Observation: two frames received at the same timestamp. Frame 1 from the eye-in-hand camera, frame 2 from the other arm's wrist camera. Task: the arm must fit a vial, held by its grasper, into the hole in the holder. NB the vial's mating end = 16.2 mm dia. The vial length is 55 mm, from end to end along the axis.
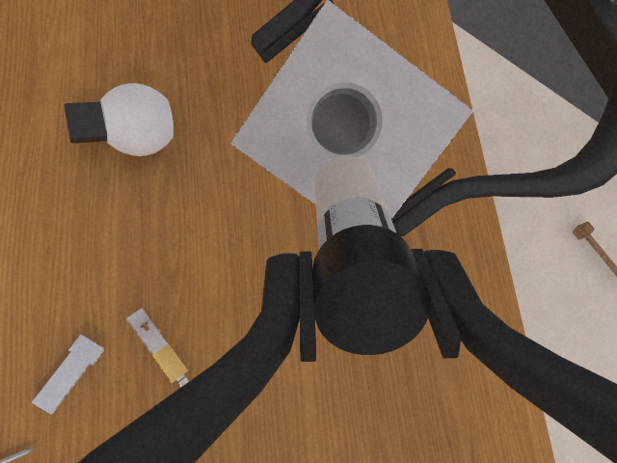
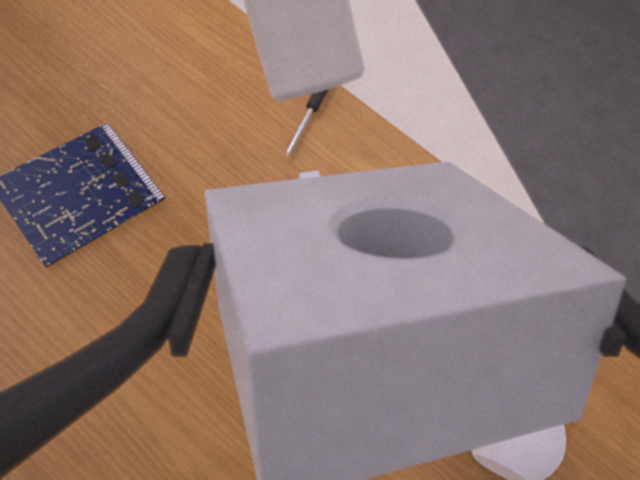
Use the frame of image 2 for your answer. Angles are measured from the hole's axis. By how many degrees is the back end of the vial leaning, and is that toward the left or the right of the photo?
15°, toward the left.
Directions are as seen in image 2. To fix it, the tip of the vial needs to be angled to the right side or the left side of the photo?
It needs to be angled to the left side.
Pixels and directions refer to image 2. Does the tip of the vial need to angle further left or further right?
Further left
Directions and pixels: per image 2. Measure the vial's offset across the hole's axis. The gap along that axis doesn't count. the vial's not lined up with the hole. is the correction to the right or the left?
to the right
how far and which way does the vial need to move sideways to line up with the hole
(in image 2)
13.4 mm right
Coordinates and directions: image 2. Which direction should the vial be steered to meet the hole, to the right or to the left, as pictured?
It should be steered to the right.
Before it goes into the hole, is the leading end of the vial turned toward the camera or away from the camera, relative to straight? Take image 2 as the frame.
toward
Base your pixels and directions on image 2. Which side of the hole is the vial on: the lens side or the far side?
the far side
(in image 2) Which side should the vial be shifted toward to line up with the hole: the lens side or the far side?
the lens side
